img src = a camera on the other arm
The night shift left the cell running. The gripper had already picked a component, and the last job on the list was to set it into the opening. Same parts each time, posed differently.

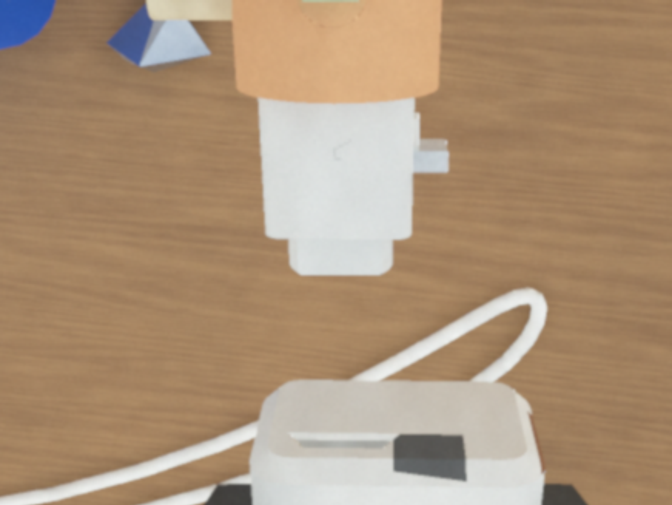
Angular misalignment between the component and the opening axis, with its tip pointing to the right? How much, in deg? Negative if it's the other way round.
0
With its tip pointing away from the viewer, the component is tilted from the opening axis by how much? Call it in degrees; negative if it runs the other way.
0
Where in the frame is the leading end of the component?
(340, 271)
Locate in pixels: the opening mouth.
(343, 440)
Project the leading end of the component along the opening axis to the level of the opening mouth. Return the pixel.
(343, 440)
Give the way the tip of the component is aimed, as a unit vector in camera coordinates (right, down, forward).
[0.00, 0.88, 0.48]

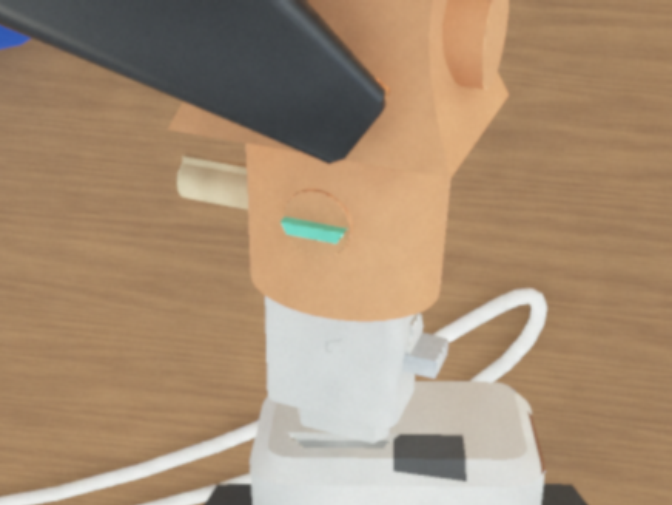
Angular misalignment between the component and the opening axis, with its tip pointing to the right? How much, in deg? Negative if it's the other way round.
-2
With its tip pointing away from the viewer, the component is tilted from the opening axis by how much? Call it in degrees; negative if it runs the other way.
6
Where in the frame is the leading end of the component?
(340, 430)
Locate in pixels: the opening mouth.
(343, 440)
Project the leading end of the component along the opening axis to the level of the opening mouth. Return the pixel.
(340, 456)
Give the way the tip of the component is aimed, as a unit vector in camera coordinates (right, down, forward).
[-0.04, 0.82, 0.57]

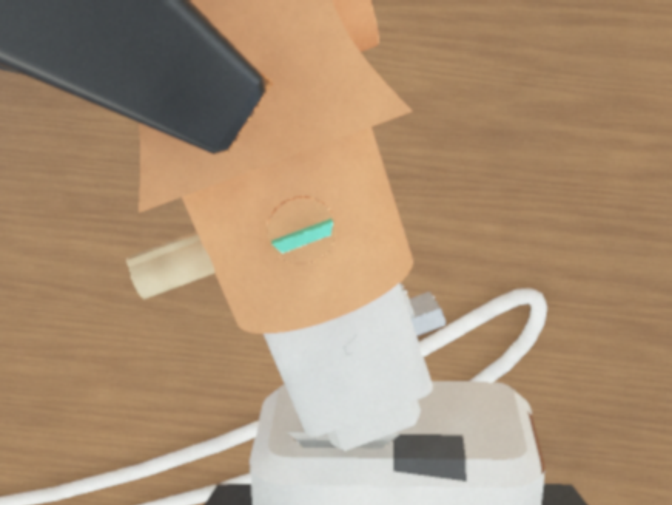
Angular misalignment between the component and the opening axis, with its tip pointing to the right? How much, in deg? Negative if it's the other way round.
17
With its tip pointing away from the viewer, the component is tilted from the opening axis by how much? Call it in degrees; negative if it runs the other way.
2
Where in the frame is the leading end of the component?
(378, 434)
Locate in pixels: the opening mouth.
(343, 440)
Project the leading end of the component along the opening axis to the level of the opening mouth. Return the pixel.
(378, 451)
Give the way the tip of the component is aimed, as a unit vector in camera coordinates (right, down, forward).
[0.30, 0.82, 0.50]

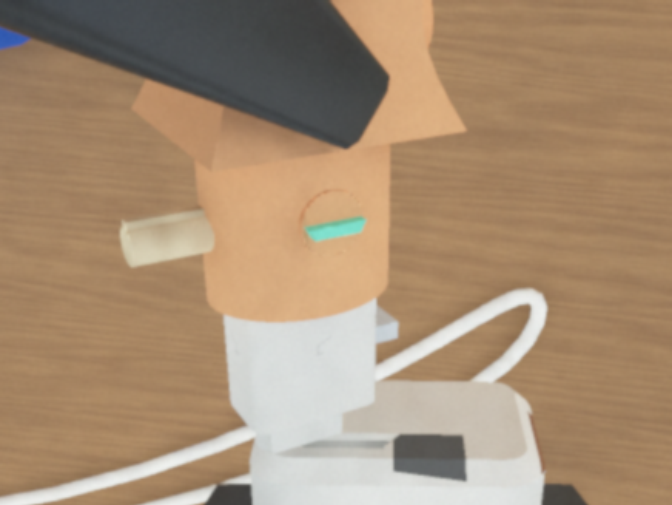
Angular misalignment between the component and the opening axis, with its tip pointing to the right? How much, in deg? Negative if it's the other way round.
0
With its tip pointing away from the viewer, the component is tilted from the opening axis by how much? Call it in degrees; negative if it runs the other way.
2
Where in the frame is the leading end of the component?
(304, 439)
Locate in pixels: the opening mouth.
(343, 440)
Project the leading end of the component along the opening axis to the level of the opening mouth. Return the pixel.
(305, 452)
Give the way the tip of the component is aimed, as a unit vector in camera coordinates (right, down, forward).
[-0.01, 0.86, 0.51]

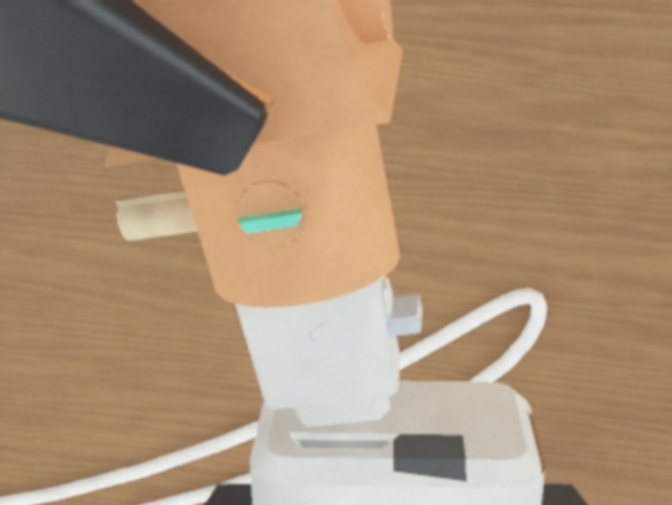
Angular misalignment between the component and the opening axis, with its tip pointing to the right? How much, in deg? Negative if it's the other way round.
11
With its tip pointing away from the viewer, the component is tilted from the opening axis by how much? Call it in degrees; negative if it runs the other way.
4
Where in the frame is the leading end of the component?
(343, 418)
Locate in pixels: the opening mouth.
(343, 440)
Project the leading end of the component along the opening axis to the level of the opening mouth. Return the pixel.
(343, 448)
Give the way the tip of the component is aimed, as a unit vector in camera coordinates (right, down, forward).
[0.18, 0.82, 0.54]

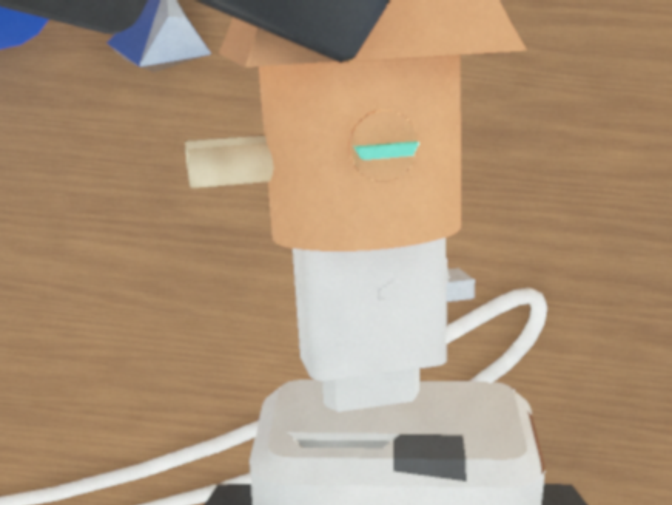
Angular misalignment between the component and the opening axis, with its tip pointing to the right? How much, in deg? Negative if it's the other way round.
2
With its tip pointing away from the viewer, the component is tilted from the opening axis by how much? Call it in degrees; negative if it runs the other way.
-6
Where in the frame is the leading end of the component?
(374, 403)
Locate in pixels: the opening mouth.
(343, 440)
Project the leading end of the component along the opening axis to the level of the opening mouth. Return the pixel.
(374, 459)
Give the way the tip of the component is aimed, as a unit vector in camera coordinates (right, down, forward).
[0.04, 0.92, 0.38]

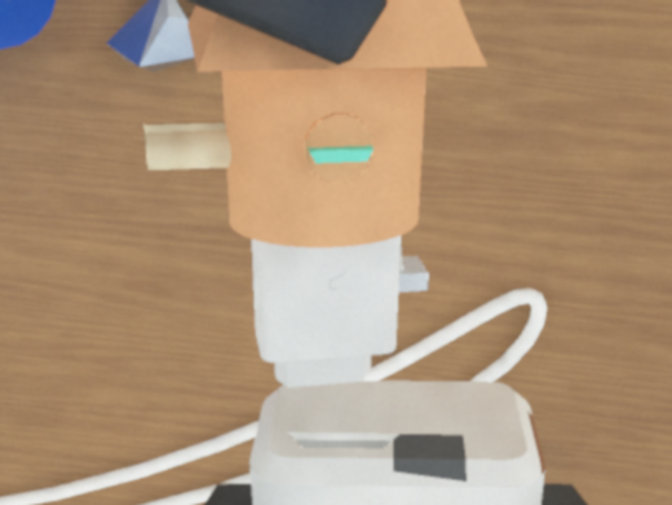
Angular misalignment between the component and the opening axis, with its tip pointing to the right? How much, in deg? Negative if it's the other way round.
-1
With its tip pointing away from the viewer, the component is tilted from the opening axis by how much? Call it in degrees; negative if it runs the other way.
1
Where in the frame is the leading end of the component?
(324, 380)
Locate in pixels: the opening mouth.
(343, 440)
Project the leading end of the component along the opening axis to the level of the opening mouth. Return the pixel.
(326, 440)
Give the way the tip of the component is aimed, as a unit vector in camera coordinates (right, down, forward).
[-0.02, 0.87, 0.50]

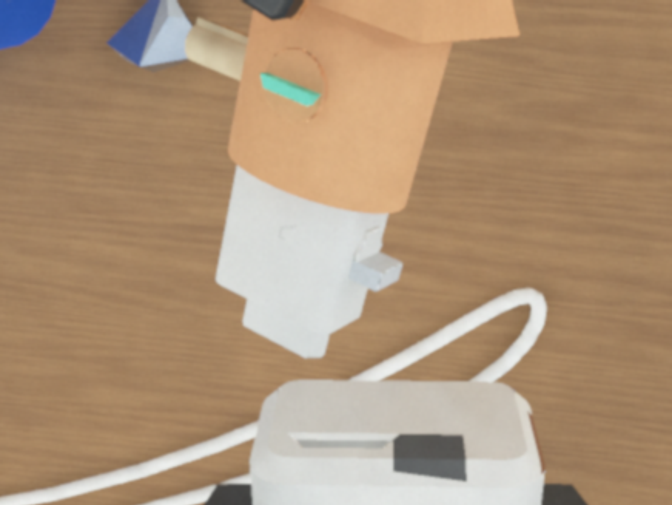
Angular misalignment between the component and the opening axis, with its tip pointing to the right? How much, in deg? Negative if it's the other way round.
-14
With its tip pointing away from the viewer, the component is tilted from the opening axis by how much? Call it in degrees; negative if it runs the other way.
2
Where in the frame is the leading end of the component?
(278, 339)
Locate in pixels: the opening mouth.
(343, 440)
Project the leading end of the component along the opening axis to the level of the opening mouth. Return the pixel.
(283, 440)
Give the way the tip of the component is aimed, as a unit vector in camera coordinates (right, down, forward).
[-0.25, 0.84, 0.48]
